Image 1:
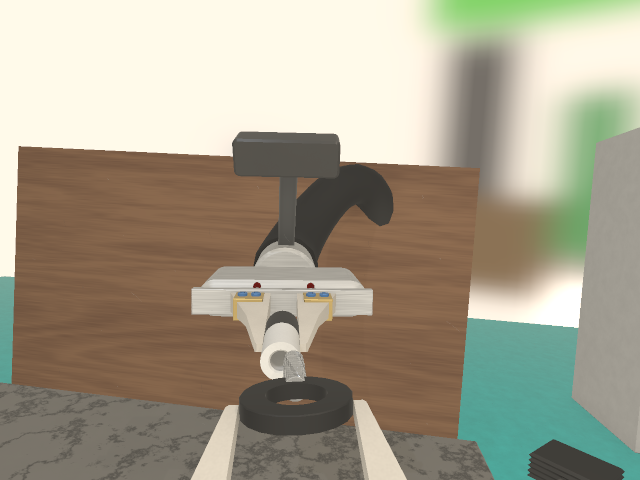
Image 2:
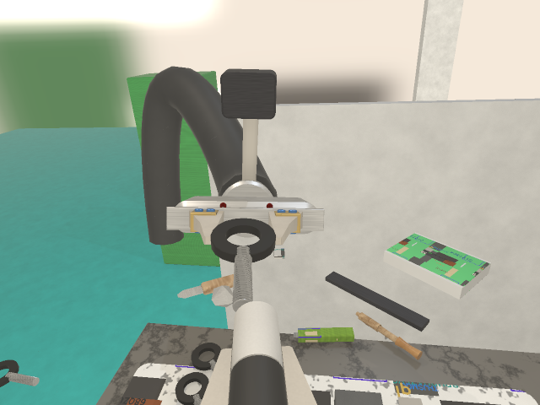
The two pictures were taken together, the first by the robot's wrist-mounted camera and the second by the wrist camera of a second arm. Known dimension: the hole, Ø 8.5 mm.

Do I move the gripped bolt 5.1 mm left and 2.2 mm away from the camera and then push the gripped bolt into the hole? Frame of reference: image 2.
No. That move goes the wrong way. Swing the gripped bolt's rear end 7.9° away from the camera, pivoting on its tip. Move the gripped bolt 5.1 mm right and 2.2 mm away from the camera. Then slide it straight in.
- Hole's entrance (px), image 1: [280, 361]
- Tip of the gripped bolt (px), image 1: [293, 360]
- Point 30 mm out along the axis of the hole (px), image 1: [278, 398]
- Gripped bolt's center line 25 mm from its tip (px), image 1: [294, 379]
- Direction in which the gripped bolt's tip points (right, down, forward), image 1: [-0.08, 0.03, 1.00]
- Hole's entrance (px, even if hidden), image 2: [256, 319]
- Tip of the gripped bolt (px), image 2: [242, 307]
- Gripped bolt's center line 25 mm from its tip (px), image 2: [243, 265]
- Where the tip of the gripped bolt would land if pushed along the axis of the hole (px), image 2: [242, 314]
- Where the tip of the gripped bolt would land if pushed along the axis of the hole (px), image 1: [293, 355]

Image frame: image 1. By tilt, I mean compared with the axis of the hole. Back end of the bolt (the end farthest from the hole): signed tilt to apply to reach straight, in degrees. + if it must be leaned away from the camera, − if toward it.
7.9°

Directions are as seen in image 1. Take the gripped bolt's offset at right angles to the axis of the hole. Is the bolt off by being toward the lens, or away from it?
Toward the lens, 2.3 mm.

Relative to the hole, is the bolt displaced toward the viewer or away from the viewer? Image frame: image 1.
Toward the viewer
